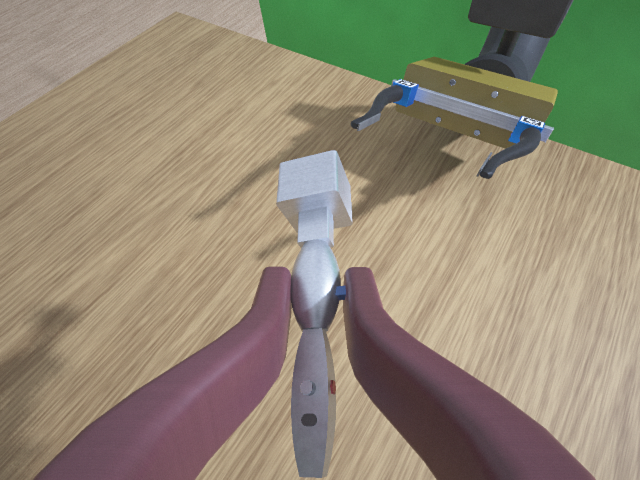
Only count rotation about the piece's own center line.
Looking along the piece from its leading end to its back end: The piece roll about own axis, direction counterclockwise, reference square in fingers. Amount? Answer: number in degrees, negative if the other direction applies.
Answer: -19
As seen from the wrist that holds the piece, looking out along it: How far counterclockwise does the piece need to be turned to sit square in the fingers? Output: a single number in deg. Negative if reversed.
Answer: -19
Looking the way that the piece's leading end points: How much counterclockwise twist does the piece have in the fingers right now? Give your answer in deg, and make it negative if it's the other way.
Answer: 19
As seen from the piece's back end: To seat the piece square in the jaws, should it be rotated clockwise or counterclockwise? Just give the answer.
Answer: clockwise
